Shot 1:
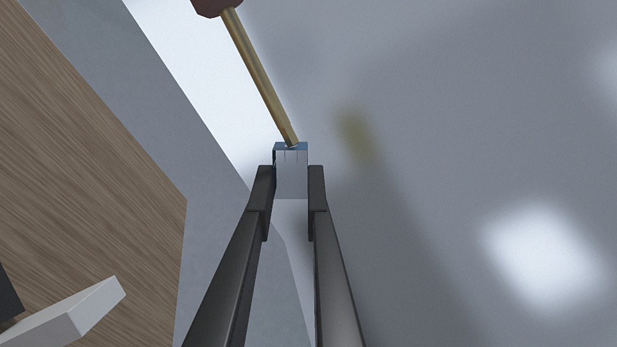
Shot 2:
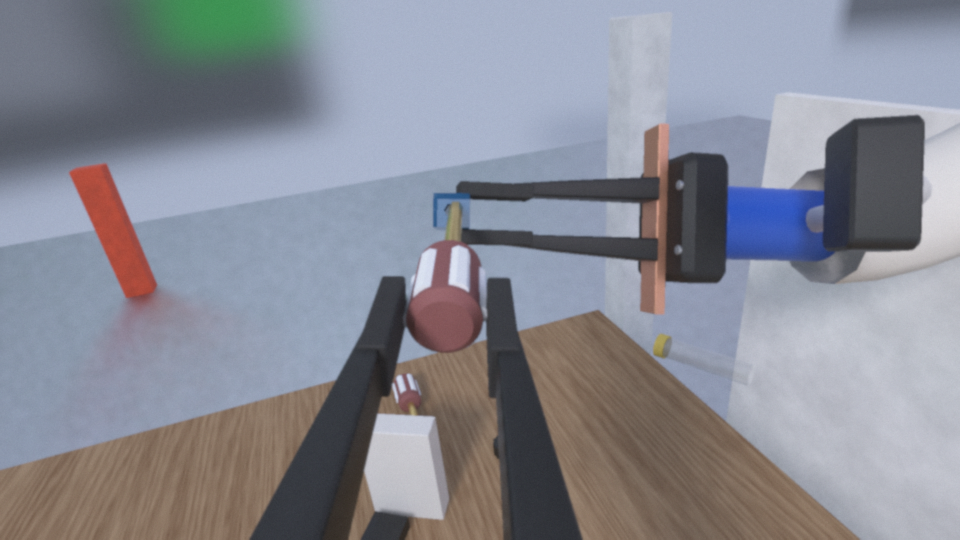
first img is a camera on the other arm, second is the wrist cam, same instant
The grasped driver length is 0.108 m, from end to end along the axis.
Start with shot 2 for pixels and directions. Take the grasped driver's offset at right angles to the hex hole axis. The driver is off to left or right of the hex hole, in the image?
Right
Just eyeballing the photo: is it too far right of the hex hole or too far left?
It's too far right.
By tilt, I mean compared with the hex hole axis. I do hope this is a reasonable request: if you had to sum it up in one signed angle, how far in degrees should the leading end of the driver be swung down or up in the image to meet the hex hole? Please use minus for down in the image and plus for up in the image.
-25°
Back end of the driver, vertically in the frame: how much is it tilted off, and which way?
25°, down
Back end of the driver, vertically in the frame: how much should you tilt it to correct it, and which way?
25°, up
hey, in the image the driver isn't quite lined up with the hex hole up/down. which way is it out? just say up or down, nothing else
up
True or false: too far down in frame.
False
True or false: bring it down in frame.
True
